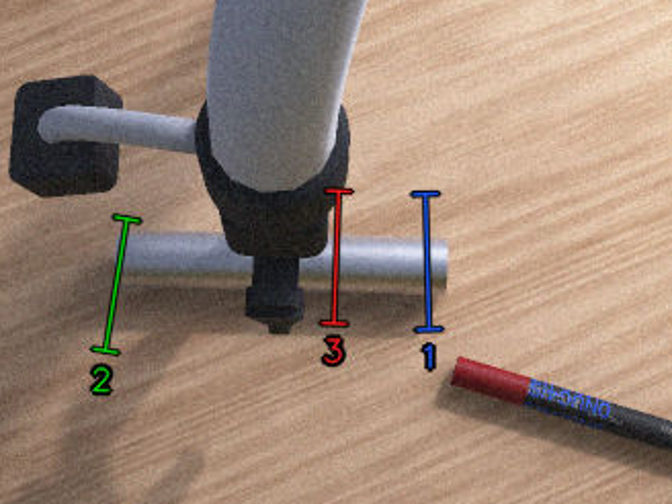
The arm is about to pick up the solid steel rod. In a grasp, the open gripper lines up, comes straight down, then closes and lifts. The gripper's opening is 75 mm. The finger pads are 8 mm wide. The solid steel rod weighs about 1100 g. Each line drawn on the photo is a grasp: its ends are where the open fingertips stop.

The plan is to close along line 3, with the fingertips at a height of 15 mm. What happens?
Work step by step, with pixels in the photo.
Open fingertips: (333, 323) and (338, 191)
Way in: clear.
The fingers overlap it by 17 mm from their tips.
Width at the pads: 32 mm
Once gripped, the pads press on it head-on.
Weight: about 1100 g
Center of mass: (282, 262), 30 mm horizontally from the middle of where it's gripped
That's more twist than the pads can resist.
Answer: It swings in the fingers, since they grip too far from its center of mass.
